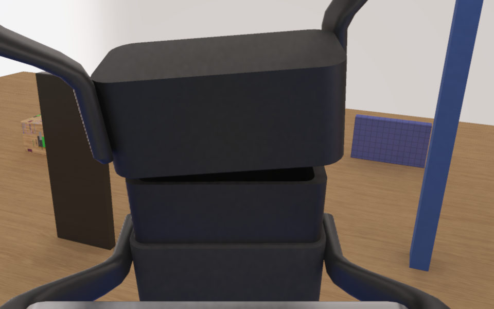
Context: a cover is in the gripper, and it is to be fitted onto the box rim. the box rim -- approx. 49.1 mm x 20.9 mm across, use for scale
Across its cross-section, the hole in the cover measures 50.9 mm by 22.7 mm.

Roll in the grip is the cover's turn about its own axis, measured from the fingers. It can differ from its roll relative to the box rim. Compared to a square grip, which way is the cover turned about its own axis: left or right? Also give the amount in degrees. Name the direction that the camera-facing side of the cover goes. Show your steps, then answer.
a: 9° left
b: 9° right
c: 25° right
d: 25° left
Across its leading end, its midline runs from [122, 151] to [338, 136]
Square in the fingers, that would run from [122, 175] to [321, 117]
So it's rolled about 25° left
So: d
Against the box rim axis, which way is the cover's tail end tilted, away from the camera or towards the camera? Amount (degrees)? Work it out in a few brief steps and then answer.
Leading end at [229, 144]
20 mm back along its center line: [221, 69]
If it were straight, that would be at [227, 68]
The difference has a component of 0.0 px towards the camera
At about 1.53 px/mm, that's 0.0 / 1.53 = 0.0 mm
Its tail end leans asin(0.0 / 20) = 0° that way
So: 0°
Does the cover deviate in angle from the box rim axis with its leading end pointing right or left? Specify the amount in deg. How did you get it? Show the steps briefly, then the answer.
Leading end at [229, 144]
20 mm back along its center line: [221, 69]
If it were straight, that would be at [227, 68]
The difference has a component of 6.6 px left
At about 4.34 px/mm, that's 6.6 / 4.34 = 1.5 mm
Its tail end leans asin(1.5 / 20) = 4° that way, so its leading end points right
So: Right, 4°
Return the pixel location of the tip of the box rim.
[227, 161]
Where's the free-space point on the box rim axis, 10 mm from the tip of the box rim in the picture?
[226, 126]
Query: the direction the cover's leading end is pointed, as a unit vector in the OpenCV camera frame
[0.08, 0.86, 0.51]
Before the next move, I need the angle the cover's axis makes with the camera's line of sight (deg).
61°
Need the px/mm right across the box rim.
3.9
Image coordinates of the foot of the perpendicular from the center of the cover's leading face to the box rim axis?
[226, 145]
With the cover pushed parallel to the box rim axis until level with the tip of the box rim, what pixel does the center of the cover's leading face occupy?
[229, 160]
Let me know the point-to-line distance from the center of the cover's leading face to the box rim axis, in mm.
0.9 mm
